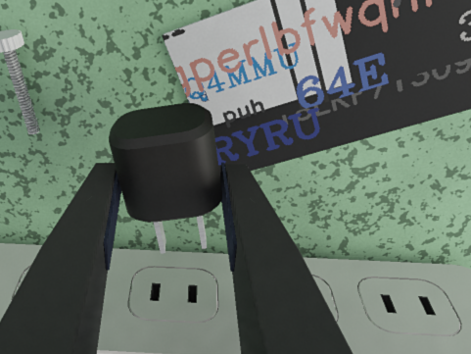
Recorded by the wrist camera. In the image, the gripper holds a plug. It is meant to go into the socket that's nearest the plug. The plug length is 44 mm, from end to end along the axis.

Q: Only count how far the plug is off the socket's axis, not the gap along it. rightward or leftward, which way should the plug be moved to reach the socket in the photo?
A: leftward
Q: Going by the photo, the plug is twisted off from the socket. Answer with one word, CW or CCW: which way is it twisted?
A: CCW
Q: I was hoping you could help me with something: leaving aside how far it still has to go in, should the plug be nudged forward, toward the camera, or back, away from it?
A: back
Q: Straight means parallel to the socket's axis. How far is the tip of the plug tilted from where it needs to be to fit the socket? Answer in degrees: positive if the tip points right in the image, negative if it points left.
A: +9.8°
